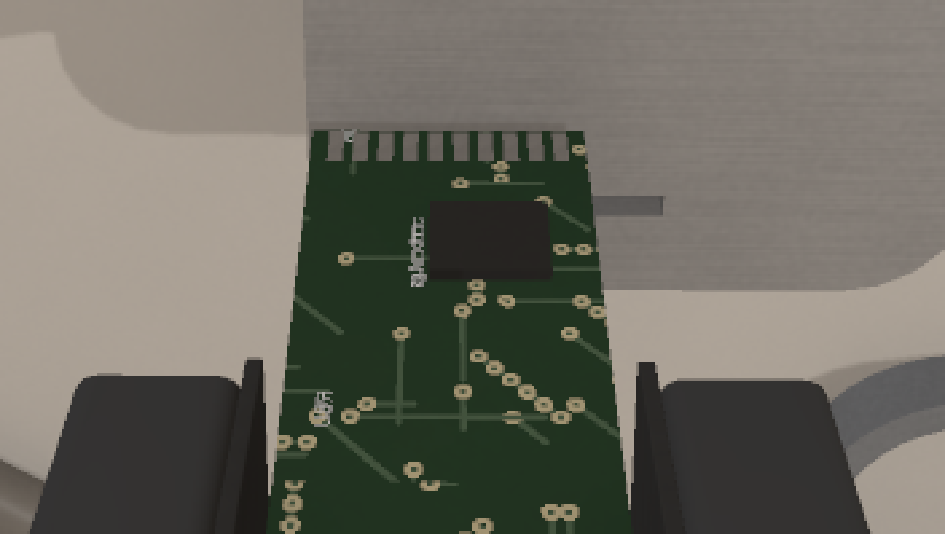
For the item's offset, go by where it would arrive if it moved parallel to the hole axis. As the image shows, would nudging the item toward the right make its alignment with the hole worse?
No
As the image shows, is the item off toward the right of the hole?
No
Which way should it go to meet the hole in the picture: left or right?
Right
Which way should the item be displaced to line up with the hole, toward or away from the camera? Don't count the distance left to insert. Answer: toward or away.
away
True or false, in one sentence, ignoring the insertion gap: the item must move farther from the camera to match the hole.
True, it must move farther from the camera.
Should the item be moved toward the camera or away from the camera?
away from the camera
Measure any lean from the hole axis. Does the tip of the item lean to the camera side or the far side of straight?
It leans to the camera side, by 6°.
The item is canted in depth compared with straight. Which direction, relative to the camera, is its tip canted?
Toward the camera
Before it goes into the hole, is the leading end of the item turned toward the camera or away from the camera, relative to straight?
toward
